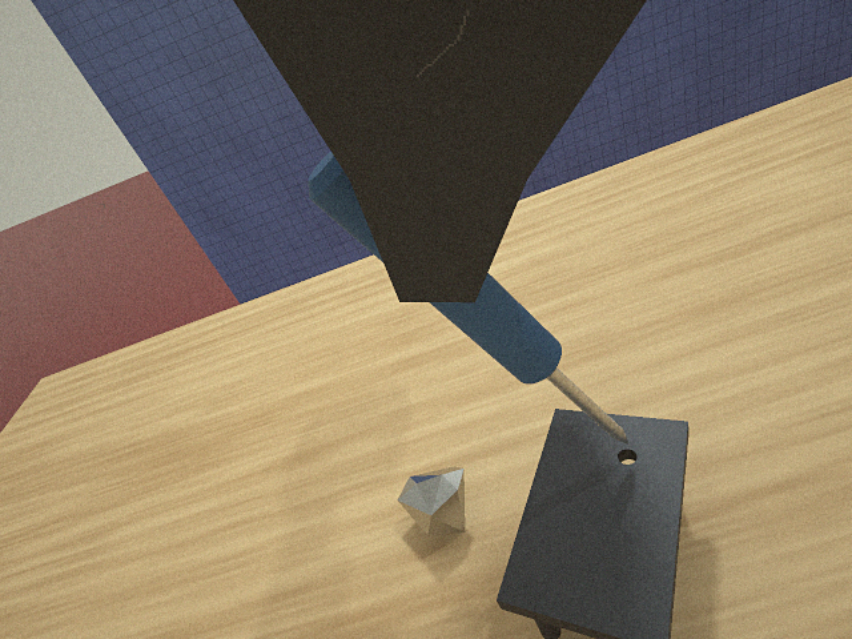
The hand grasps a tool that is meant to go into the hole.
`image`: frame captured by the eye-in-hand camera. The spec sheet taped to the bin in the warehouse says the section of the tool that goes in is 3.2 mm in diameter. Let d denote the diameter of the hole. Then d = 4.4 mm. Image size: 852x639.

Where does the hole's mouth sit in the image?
[627, 456]

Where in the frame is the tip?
[627, 442]

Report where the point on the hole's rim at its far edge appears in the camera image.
[625, 449]

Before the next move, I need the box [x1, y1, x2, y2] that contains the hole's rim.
[617, 449, 637, 464]

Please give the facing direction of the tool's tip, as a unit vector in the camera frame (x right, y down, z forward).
[0.68, 0.58, 0.45]

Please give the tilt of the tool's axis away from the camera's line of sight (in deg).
39°

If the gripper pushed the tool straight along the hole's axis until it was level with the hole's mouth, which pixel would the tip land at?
[630, 455]

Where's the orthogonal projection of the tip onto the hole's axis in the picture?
[624, 444]

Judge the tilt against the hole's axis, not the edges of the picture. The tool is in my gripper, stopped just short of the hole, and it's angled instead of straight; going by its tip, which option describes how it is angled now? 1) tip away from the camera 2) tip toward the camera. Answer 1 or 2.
1

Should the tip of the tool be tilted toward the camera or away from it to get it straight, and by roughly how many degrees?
Toward the camera, 5°

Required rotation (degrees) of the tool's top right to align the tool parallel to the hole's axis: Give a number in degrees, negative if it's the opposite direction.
+23

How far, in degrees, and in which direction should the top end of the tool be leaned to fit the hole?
23° to the right
